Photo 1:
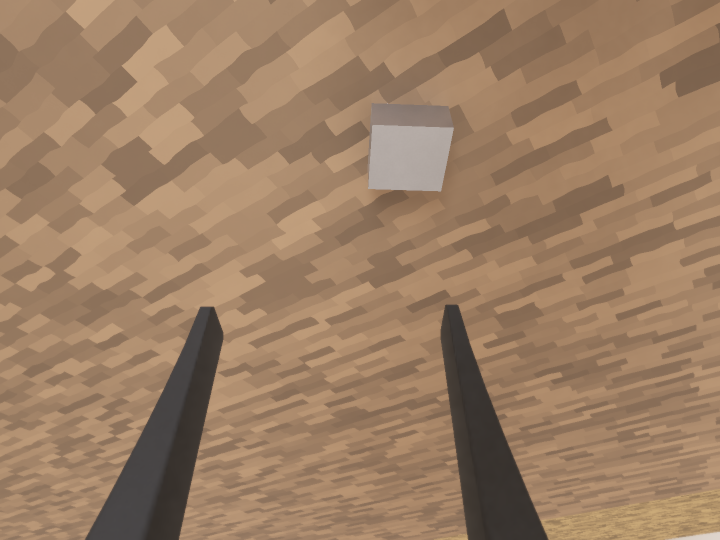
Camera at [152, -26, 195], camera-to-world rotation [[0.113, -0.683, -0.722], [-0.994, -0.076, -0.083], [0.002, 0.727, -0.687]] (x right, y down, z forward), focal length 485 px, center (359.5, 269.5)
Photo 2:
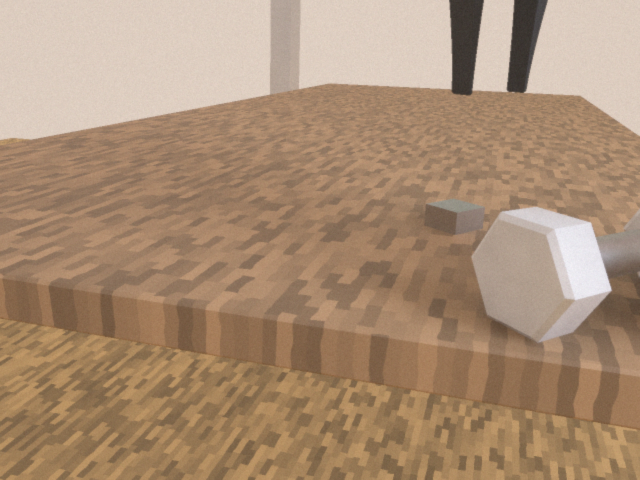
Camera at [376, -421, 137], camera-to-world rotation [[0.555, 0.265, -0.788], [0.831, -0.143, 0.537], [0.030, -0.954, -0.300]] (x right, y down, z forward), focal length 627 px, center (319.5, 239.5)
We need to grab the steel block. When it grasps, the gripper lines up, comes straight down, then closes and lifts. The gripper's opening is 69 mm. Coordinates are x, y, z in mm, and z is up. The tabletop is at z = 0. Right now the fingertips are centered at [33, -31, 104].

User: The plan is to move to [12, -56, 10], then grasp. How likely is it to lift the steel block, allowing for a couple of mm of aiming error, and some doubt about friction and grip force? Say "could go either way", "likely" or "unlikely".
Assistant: unlikely

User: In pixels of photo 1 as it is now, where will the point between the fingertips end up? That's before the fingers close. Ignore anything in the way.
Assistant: [387, 192]

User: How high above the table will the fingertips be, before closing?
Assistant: 10 mm

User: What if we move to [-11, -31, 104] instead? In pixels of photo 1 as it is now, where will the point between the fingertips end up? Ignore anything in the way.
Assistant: [322, 390]

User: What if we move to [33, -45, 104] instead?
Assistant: [376, 322]

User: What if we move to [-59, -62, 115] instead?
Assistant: [387, 473]

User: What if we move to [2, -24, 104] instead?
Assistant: [305, 370]

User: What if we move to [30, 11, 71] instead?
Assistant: [214, 242]

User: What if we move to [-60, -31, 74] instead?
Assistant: [319, 386]

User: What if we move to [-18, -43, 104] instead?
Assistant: [352, 401]

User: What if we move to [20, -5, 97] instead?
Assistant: [250, 319]
